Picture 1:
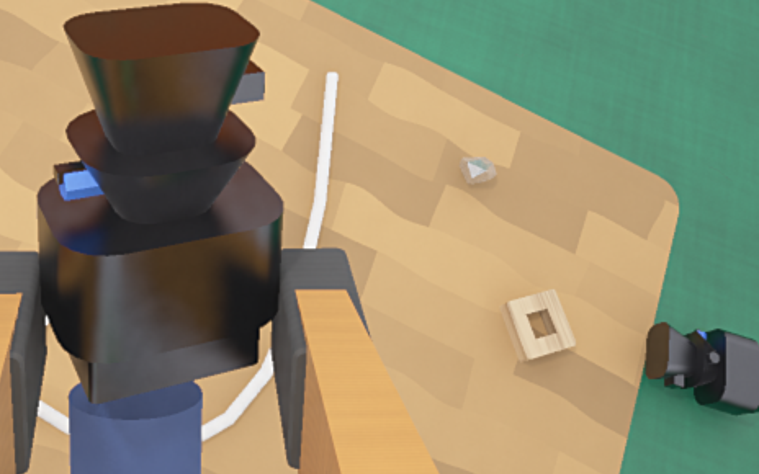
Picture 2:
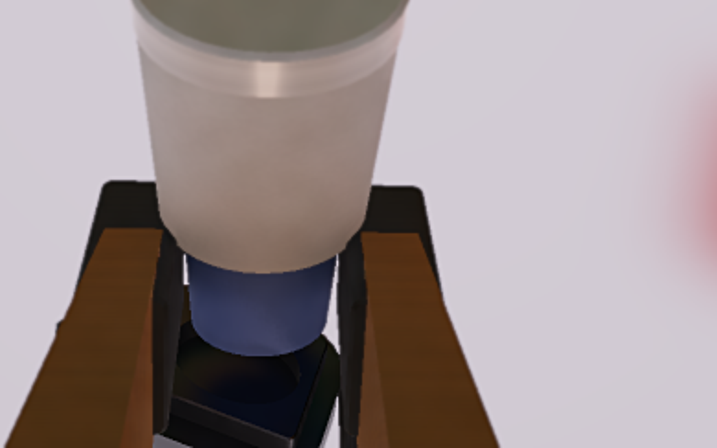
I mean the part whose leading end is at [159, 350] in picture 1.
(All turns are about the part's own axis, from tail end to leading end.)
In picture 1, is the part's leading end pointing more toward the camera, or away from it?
away
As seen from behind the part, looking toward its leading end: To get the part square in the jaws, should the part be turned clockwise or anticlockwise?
clockwise
